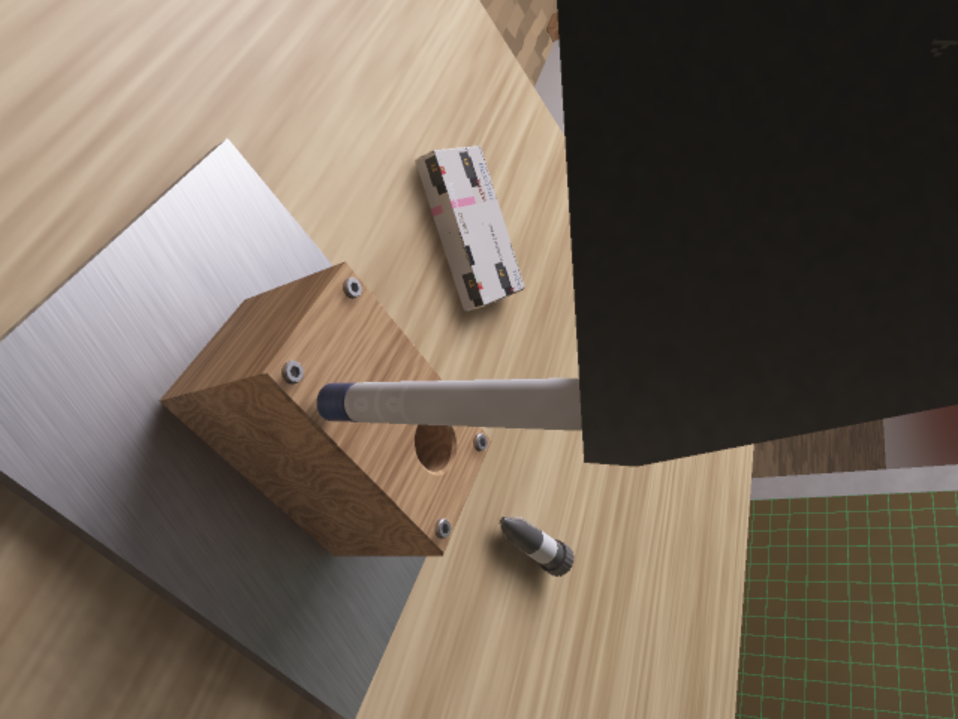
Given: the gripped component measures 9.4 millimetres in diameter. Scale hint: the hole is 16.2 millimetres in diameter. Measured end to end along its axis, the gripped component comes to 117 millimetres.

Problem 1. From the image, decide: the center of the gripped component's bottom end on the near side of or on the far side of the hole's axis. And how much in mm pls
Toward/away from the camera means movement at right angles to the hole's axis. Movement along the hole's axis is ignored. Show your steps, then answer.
Leading end at (330, 402), hole at (436, 443)
Gap along the axis ≈ 3.3 mm
Pushed straight in, it lands at (321, 403)
Its miss has a component of 107.2 px to the near side
Scale that way ≈ 2.68 px/mm
Offset = 107.2 / 2.68 = 40.0 mm
Final answer: near side, 40.0 mm
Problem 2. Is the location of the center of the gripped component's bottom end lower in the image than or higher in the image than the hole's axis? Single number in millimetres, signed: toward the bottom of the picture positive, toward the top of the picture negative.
-15.4
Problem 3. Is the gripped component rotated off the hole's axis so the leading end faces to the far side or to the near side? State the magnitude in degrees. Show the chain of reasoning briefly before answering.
If it were straight, the gripped component would be seen about 40° from end-on
It's seen about 37° from end-on
Its rear end leans 40 - 37 = 3° to the near side, so its leading end points to the far side
Final answer: far side, 3°
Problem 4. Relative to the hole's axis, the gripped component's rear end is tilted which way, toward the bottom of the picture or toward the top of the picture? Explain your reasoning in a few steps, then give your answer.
Leading end at (330, 402)
50 mm back along its center line: (482, 403)
If it were straight, that would be at (490, 369)
The difference has a component of 32.7 px toward the bottom of the picture
At about 4.98 px/mm, that's 32.7 / 4.98 = 6.6 mm
Its rear end leans asin(6.6 / 50) = 8° that way, so its leading end points toward the top of the picture
Final answer: down
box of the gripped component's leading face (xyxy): [317, 387, 342, 417]
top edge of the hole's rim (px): (432, 416)
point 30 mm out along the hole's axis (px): (519, 432)
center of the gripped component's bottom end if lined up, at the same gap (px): (444, 442)
